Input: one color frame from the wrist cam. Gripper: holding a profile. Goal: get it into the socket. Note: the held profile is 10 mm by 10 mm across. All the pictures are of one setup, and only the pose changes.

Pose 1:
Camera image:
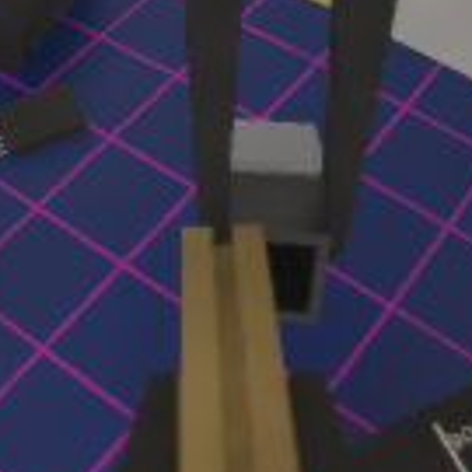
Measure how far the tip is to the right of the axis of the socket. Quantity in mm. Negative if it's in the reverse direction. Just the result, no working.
-6.8
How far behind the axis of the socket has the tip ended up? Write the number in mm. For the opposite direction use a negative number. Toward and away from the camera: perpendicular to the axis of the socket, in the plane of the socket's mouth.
-5.1
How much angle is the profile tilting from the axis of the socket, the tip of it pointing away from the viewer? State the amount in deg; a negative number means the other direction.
-4
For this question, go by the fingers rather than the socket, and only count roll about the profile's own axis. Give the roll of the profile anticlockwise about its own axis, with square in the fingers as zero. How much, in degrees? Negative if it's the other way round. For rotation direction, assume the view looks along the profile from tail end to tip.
0
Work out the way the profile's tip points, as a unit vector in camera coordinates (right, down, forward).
[0.04, -0.53, 0.84]
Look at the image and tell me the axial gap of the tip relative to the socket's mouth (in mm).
4.4 mm

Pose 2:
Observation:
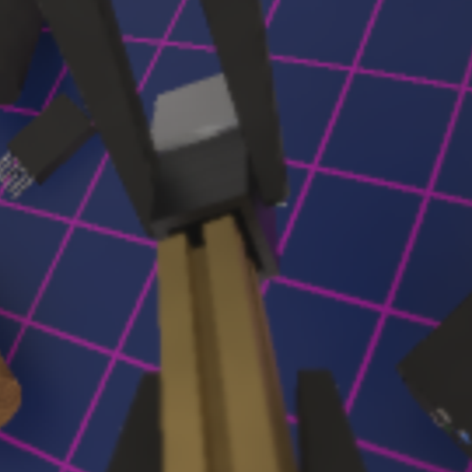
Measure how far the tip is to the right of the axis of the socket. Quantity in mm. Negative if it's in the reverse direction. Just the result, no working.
-0.9
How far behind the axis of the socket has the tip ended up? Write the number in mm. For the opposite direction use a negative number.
-1.4
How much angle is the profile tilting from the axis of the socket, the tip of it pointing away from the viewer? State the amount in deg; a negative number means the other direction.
+2
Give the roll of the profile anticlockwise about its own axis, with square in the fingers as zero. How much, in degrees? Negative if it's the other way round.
+19
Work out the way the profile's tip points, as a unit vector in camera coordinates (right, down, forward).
[0.00, -0.54, 0.84]
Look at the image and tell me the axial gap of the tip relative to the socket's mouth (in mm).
4.8 mm

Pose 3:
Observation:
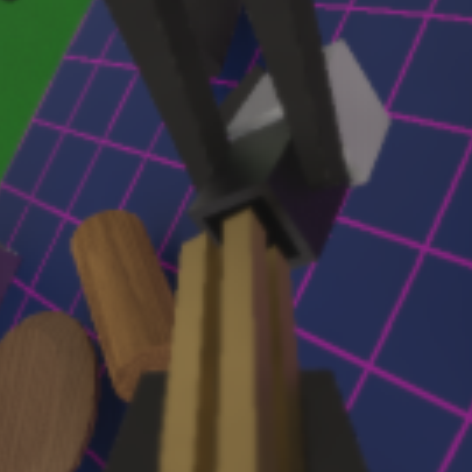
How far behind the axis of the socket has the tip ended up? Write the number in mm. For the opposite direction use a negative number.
-2.6
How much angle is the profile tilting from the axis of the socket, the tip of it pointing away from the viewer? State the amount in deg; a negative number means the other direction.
+13
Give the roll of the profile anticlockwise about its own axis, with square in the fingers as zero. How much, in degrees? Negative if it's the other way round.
+30
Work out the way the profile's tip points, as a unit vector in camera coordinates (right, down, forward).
[0.09, -0.56, 0.82]
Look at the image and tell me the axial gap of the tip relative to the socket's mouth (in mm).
7.8 mm

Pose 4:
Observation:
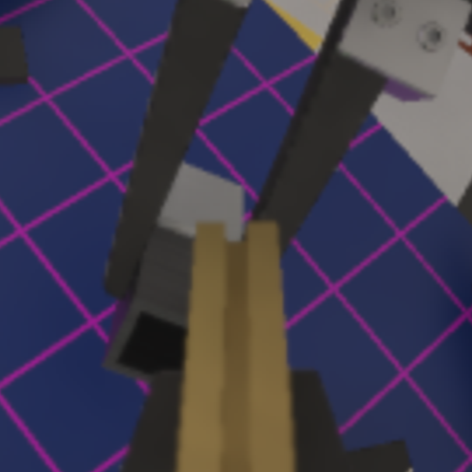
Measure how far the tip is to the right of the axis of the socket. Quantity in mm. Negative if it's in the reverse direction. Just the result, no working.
+8.8
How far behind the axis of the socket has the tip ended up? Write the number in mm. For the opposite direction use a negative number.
-19.0
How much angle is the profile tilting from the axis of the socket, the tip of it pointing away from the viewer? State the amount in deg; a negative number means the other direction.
0
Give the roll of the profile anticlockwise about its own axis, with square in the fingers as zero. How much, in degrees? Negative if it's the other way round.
-1
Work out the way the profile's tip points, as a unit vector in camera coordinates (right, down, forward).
[0.09, -0.56, 0.82]
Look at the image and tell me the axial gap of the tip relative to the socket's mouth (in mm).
3.3 mm

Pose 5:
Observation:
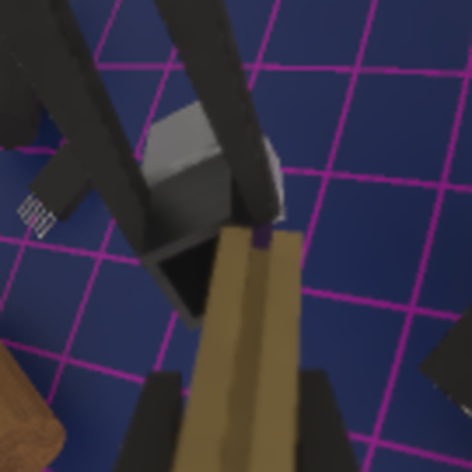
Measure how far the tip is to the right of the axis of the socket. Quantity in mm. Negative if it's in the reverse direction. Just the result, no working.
+6.6
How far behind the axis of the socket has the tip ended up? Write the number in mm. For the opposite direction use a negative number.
-3.8
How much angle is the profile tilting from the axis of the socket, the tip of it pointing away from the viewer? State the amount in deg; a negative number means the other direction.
+3
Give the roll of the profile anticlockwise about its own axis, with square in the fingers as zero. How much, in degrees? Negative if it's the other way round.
-4
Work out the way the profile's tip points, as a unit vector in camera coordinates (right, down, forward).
[0.17, -0.51, 0.84]
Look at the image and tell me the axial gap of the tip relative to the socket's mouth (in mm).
2.8 mm

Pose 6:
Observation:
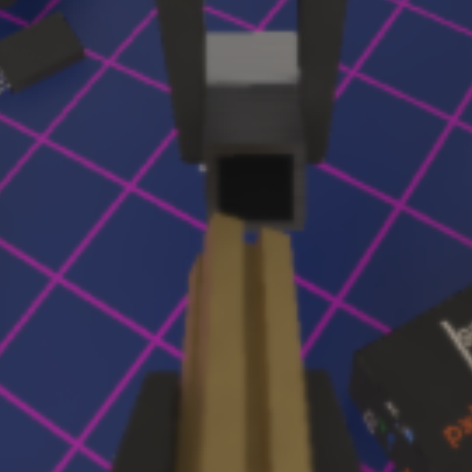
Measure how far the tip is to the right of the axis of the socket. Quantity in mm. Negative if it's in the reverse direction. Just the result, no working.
-2.4
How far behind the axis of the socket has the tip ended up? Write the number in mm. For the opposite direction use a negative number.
+4.0
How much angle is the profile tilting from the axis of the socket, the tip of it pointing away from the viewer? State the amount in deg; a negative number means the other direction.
0
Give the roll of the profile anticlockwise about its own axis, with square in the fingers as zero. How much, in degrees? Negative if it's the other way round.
-21
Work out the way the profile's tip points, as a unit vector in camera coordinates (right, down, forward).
[0.09, -0.56, 0.82]
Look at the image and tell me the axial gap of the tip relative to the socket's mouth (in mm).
10.4 mm

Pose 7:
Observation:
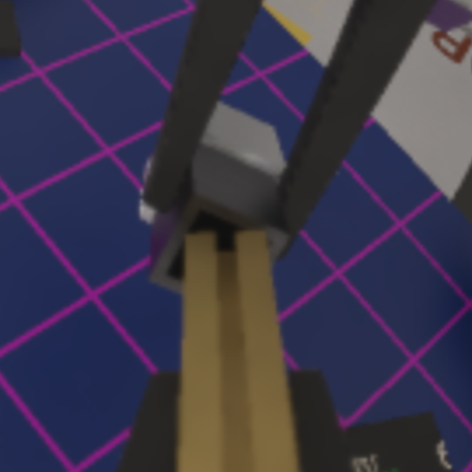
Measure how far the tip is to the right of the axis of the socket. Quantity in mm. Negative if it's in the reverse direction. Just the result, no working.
+0.9
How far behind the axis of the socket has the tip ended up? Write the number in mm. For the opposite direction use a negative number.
+1.2
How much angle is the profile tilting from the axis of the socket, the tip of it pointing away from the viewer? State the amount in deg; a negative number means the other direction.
-2
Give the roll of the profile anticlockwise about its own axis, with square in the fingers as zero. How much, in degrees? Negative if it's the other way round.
0
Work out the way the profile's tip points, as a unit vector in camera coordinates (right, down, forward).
[0.06, -0.50, 0.87]
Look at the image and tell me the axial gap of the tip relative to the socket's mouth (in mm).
0.4 mm
